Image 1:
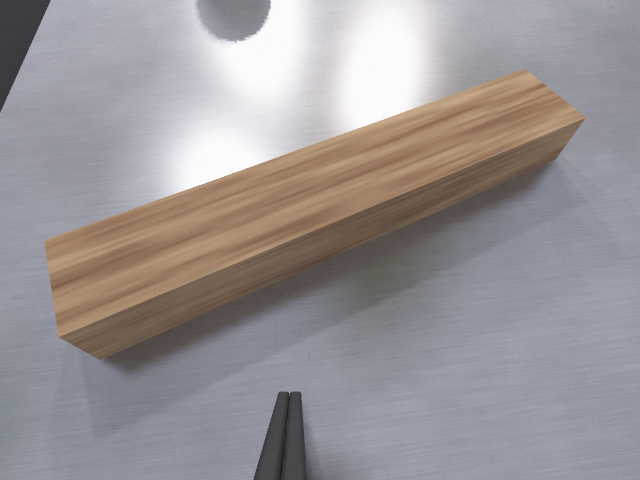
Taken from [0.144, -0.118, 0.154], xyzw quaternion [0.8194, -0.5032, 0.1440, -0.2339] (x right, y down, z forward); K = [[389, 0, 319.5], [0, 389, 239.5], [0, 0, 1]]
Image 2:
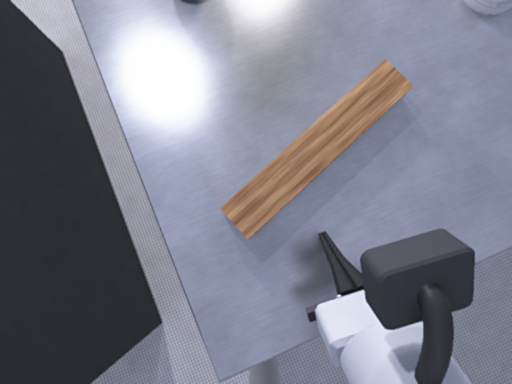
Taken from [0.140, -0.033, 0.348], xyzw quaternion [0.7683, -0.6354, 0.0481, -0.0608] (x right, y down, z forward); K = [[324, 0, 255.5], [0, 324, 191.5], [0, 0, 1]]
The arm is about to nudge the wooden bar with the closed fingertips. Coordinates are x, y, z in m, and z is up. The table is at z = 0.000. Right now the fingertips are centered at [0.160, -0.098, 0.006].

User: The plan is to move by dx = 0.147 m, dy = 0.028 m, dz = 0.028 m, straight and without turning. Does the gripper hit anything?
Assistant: Yes.

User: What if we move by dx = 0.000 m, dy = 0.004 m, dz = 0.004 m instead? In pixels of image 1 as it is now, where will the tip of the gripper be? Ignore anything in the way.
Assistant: [279, 397]

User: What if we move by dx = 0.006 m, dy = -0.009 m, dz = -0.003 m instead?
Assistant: [320, 403]

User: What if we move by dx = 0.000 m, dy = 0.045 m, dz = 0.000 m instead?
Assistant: [187, 347]
